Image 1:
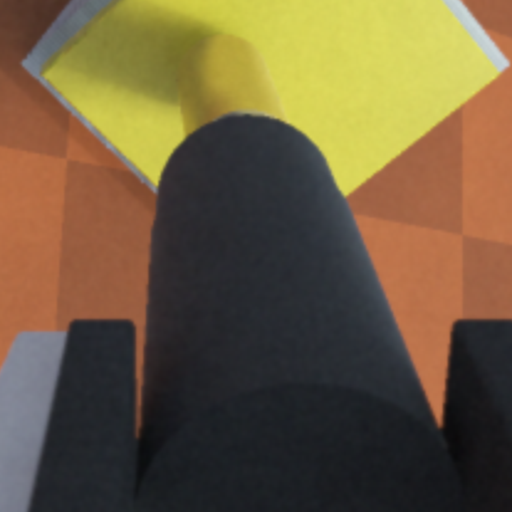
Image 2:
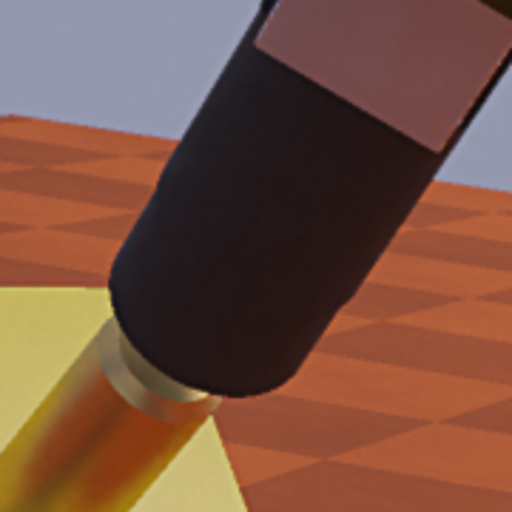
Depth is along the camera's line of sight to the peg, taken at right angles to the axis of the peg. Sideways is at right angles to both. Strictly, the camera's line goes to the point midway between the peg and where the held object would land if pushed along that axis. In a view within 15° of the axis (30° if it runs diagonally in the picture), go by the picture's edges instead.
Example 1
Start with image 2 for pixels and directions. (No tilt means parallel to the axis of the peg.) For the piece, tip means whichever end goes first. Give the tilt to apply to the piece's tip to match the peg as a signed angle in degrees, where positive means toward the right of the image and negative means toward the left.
-5°

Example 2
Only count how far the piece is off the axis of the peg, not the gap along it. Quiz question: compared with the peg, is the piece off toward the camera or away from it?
Toward it

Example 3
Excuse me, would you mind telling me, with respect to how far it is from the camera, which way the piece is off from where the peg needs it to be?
Too near the camera

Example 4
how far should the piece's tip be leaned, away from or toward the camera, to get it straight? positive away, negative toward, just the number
-4°

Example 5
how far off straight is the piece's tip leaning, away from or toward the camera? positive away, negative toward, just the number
+4°
